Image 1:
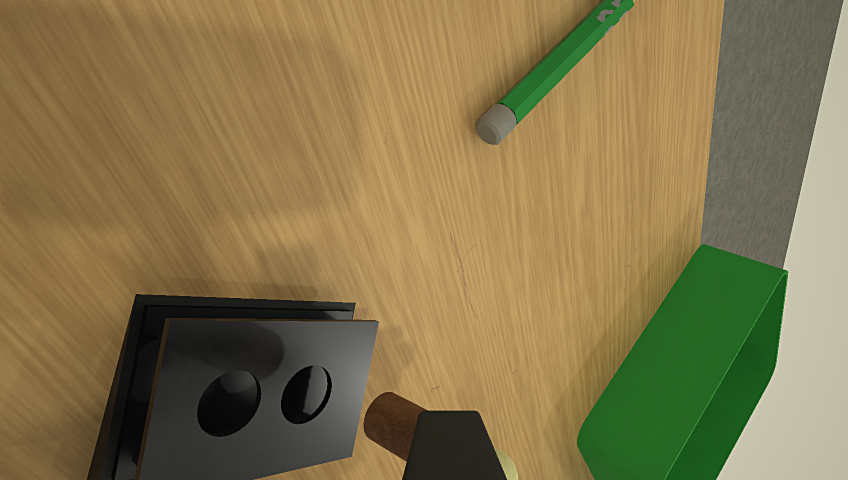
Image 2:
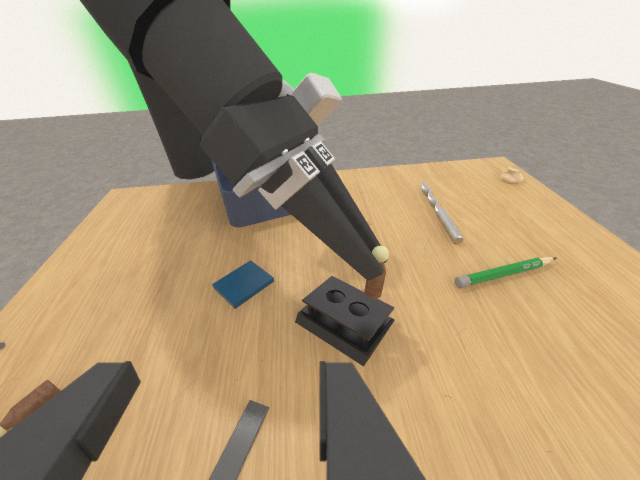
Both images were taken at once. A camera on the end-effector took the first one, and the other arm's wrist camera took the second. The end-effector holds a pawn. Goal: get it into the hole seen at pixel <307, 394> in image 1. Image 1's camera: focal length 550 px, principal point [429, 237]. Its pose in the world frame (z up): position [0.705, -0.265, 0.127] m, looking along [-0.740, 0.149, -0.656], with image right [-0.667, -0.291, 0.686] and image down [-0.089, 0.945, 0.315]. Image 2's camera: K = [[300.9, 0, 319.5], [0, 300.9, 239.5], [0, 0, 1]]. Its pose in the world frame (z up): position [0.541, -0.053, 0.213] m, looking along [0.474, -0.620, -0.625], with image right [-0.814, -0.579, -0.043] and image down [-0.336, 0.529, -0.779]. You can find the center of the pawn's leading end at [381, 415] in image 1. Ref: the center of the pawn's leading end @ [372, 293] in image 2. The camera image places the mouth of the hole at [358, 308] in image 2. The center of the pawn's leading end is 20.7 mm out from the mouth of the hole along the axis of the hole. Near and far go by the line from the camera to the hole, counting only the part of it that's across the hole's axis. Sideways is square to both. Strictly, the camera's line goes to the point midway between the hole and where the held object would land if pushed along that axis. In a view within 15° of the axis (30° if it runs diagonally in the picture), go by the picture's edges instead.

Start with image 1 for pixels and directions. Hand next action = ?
Shift the pawn 4.9 mm toward the bottom of the picture and 7.2 mm to the near side. Then guide it straight in.
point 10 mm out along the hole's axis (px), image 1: [329, 408]
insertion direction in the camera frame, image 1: [-0.73, -0.16, 0.67]
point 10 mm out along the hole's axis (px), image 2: [360, 299]
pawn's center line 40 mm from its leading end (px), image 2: [381, 248]
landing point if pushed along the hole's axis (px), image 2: [368, 313]
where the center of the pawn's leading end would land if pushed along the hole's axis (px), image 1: [332, 388]
